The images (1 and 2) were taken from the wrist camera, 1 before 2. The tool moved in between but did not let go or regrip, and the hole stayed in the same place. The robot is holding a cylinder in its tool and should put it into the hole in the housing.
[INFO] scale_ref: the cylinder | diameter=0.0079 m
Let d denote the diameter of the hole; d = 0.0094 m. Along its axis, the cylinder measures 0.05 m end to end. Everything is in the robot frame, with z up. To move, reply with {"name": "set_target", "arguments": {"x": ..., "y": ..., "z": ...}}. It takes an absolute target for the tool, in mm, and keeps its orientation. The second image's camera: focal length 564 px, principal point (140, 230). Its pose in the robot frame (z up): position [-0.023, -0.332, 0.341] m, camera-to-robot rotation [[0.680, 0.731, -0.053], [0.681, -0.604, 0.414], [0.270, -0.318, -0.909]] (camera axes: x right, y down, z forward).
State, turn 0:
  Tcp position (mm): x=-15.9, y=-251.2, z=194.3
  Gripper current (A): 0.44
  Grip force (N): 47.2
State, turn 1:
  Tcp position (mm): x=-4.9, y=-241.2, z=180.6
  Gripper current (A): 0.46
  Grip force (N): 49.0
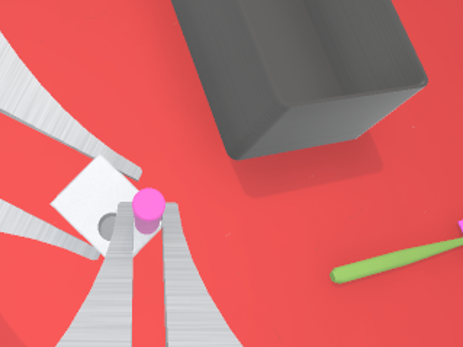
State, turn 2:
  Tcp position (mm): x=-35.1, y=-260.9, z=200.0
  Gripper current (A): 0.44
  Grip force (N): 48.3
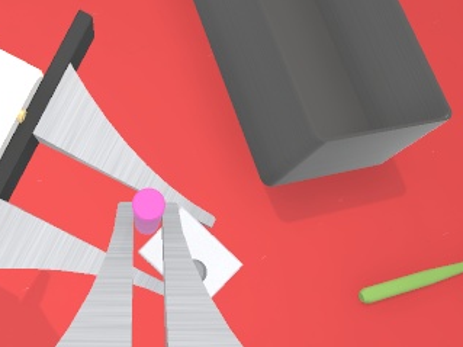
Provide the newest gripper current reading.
0.44 A
